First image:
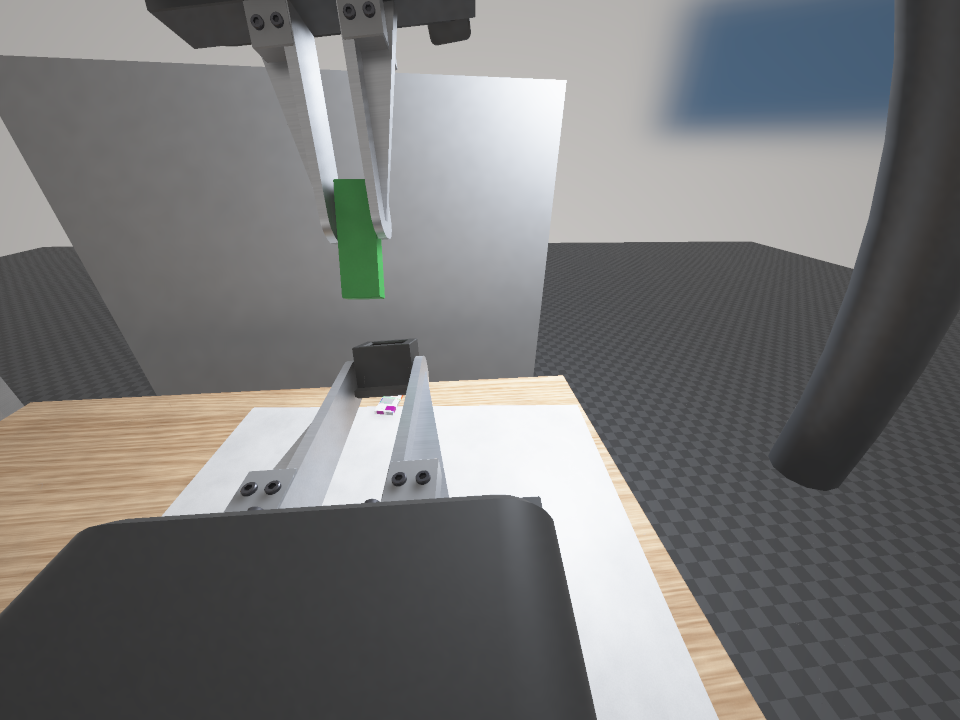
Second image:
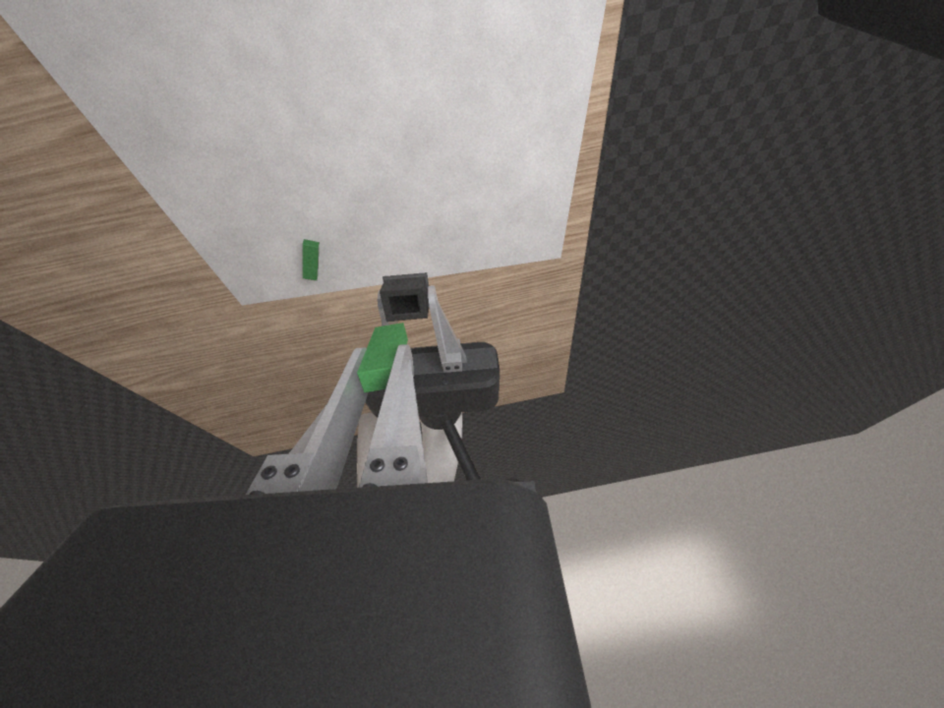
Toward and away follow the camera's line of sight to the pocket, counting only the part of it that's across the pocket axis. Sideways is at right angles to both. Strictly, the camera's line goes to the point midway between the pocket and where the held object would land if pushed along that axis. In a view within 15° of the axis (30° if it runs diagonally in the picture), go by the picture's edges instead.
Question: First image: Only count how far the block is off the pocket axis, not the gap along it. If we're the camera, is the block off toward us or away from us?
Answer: toward us
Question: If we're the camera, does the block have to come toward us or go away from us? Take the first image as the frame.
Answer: away from us
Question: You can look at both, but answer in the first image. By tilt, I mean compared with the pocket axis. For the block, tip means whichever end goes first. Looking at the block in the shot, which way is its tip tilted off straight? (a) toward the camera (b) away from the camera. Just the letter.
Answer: a
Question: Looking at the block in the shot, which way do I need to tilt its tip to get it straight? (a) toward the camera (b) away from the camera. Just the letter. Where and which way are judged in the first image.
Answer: b
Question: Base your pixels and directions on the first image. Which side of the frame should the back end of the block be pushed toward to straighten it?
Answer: Left
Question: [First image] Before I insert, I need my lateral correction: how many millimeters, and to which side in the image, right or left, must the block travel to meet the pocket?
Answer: 8.3 mm, right
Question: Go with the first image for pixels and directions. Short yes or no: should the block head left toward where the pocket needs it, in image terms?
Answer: No
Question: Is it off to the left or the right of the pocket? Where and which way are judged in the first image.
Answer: left
